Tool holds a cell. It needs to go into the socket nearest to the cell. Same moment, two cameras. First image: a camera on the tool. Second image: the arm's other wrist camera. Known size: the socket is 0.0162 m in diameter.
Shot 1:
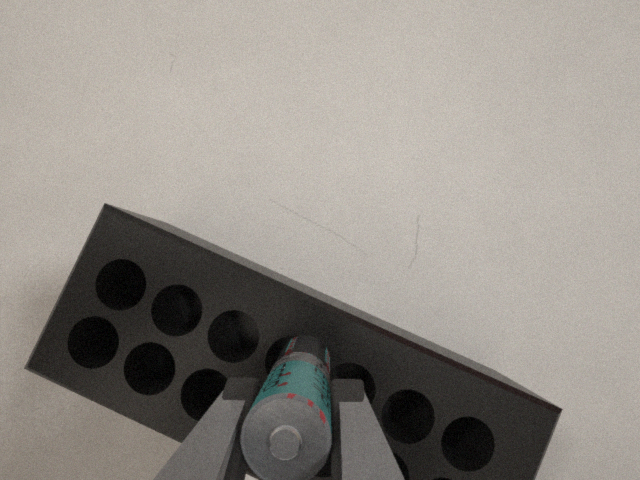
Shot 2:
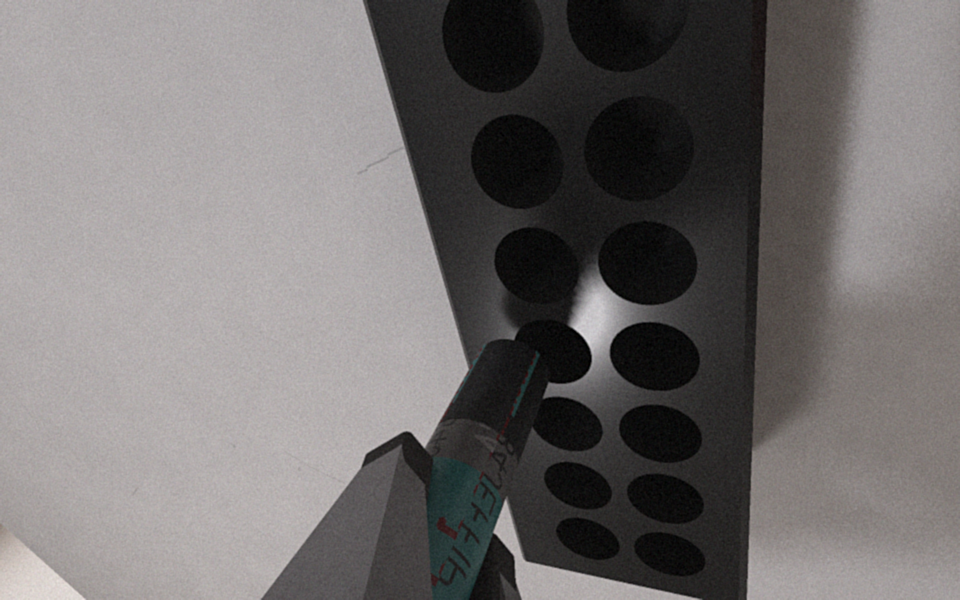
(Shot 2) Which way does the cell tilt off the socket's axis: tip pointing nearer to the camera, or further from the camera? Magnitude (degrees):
Further, 1 degree

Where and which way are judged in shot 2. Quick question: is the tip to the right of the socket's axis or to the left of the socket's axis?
Left

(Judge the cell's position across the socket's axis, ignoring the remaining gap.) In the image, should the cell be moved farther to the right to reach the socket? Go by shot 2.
Yes

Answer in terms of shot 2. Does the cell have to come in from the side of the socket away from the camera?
No

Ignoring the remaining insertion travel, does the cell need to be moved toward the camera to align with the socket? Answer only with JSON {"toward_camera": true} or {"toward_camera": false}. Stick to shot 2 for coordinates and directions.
{"toward_camera": false}

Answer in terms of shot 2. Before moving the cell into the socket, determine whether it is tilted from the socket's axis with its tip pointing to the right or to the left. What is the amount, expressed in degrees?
Left, 1 degree

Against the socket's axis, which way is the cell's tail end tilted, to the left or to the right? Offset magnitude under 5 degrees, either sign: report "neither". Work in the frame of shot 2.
neither
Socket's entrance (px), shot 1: [290, 362]
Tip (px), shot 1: [304, 360]
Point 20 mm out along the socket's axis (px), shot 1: [283, 380]
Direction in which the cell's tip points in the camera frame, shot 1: [0.02, 0.05, 1.00]
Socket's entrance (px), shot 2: [551, 352]
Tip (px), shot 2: [512, 368]
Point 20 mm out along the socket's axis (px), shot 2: [522, 422]
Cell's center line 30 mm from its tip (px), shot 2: [453, 497]
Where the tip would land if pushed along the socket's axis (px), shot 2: [527, 338]
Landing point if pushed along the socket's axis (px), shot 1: [306, 353]

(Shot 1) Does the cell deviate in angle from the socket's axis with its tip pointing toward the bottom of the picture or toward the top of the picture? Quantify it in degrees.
Up, 1 degree
